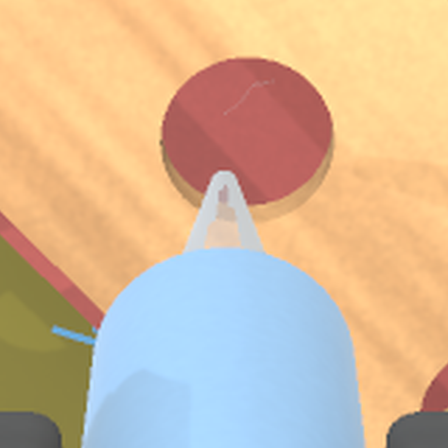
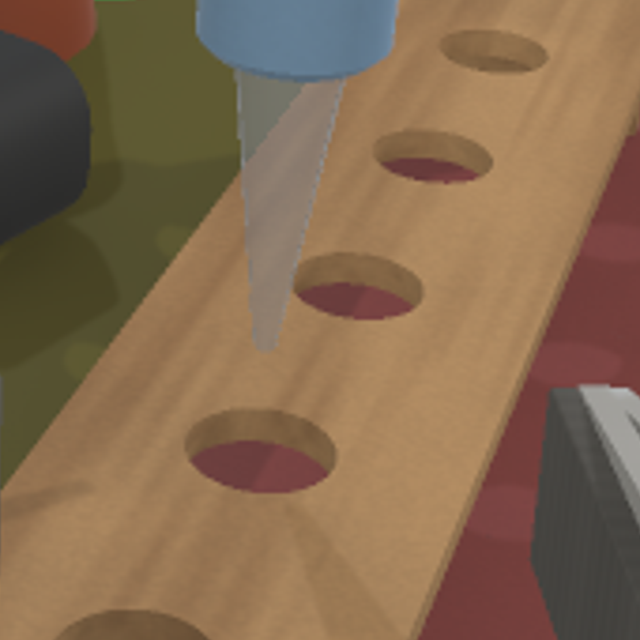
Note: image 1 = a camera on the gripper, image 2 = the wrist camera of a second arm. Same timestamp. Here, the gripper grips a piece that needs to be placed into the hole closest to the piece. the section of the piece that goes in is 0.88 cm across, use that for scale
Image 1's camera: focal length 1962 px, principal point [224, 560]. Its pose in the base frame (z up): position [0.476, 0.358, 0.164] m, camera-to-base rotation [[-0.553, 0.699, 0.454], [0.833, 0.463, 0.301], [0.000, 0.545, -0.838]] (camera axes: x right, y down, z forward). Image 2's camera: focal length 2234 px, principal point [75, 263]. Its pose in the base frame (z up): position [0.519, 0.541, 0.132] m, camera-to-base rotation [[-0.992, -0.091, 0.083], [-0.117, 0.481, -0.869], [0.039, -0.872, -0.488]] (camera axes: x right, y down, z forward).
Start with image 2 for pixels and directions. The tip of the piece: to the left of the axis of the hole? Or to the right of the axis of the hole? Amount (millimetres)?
left, 0.5 mm
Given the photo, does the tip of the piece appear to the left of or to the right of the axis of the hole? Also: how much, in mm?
left, 0.5 mm
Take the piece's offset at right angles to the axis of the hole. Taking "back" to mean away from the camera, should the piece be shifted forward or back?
forward
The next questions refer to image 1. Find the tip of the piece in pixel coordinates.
[224, 182]
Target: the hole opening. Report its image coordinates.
[247, 142]
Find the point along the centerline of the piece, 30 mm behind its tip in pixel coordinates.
[224, 392]
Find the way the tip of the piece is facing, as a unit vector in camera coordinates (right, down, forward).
[0.00, -0.54, 0.84]
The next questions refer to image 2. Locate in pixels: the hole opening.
[260, 449]
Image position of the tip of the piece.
[264, 346]
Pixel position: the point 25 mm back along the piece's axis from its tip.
[291, 60]
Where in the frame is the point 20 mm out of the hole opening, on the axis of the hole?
[281, 234]
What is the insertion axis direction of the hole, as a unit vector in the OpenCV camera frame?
[-0.04, 0.87, 0.49]
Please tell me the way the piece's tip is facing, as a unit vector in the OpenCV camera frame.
[-0.04, 0.87, 0.49]
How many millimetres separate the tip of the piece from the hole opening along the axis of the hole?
8.8 mm
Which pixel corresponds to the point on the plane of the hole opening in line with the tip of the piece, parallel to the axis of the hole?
[255, 437]
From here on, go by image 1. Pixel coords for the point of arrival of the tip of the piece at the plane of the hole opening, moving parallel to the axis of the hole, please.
[224, 135]
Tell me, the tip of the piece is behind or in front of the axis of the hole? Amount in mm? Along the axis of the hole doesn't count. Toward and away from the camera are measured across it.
in front, 0.5 mm
